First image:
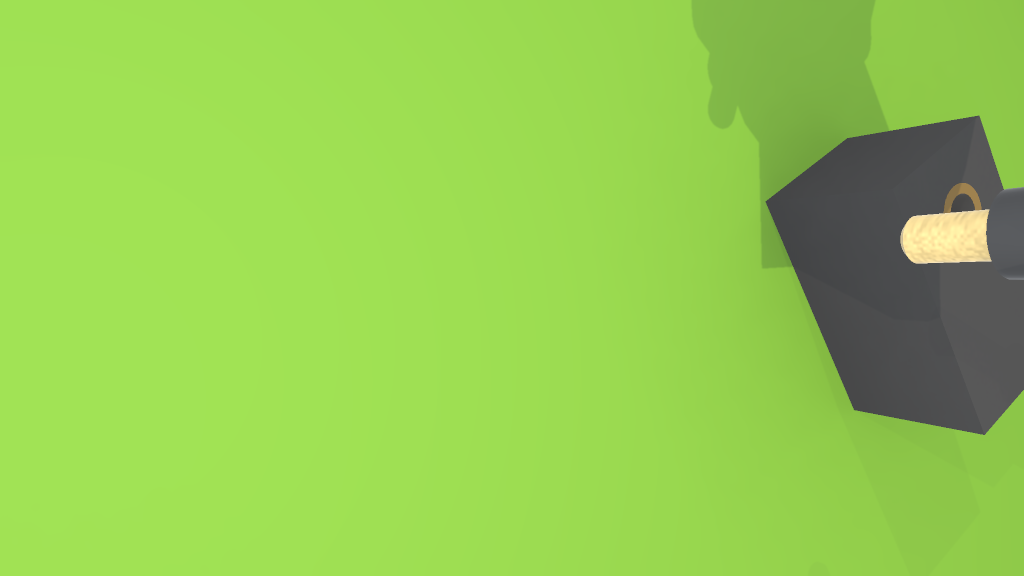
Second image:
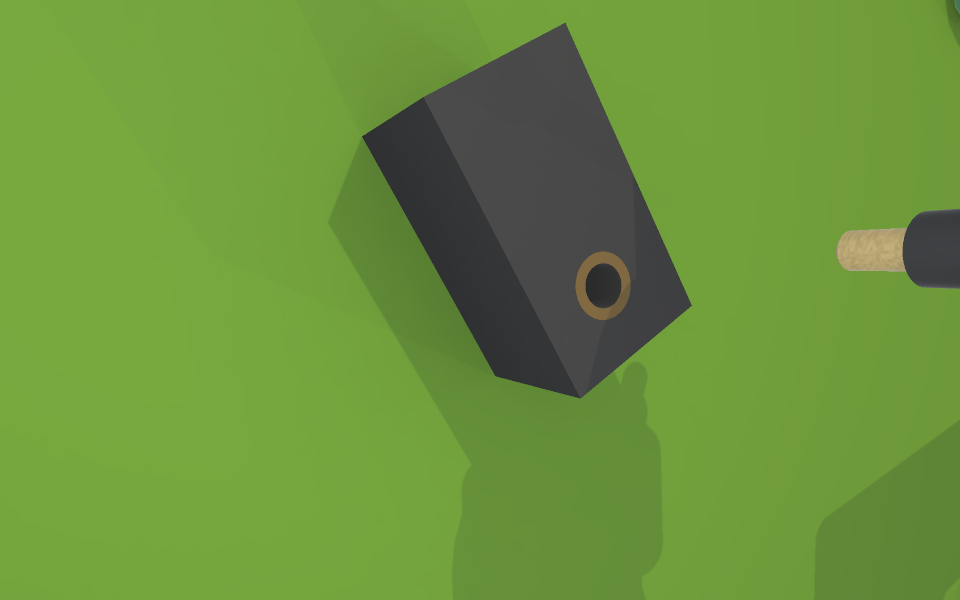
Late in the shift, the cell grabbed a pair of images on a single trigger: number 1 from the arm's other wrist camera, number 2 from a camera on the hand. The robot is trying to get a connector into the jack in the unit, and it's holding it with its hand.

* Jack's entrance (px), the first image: x=962, y=213
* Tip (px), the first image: x=910, y=240
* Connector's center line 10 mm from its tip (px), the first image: x=1001, y=234
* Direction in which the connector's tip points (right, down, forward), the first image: [-0.51, 0.00, 0.86]
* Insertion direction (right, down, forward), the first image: [-0.47, -0.02, 0.88]
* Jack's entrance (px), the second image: x=603, y=285
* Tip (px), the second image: x=845, y=250
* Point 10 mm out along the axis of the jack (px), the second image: x=654, y=286
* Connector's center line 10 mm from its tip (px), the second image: x=918, y=249
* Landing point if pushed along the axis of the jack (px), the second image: x=764, y=254
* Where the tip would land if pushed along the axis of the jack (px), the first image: x=816, y=243
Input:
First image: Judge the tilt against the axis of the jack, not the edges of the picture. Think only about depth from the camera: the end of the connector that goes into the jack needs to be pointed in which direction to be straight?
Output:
Away from the camera
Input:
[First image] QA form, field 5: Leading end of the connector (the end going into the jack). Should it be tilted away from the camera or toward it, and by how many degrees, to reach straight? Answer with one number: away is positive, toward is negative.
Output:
3°
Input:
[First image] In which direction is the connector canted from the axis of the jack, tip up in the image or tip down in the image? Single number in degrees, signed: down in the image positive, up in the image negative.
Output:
1
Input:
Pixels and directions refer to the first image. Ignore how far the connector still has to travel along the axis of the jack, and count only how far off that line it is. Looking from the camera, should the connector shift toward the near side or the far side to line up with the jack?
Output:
Far side
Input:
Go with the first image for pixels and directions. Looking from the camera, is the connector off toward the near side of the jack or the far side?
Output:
Near side
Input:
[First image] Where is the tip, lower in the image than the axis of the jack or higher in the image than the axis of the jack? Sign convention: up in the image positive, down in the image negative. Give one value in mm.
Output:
-3
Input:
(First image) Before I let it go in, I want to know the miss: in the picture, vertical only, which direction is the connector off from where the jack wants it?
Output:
Down
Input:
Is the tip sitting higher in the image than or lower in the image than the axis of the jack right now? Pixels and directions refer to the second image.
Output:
Higher
